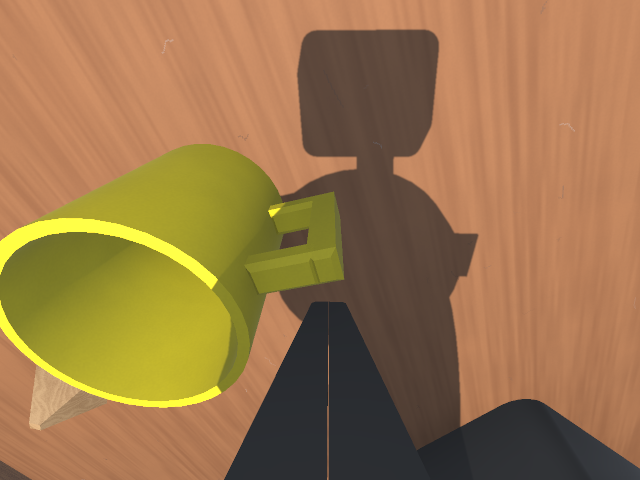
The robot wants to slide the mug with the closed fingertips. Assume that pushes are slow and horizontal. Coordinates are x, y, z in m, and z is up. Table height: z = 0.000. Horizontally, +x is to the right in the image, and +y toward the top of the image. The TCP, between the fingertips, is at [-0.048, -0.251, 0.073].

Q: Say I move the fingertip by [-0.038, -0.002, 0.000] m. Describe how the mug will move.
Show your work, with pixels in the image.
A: The push goes from [328, 306] to [201, 309].
In the image, it goes mostly left.
The center of mass is at [202, 247]. Projected to the push's height, it's at [153, 313].
The push's line passes through the center of mass.
Pushing left, through the center of mass, slides it with almost no turn.
Answer: It slides along with almost no turn.

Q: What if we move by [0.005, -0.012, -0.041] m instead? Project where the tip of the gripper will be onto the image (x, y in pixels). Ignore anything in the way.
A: [339, 262]

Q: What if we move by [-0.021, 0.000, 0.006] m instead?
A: [251, 319]
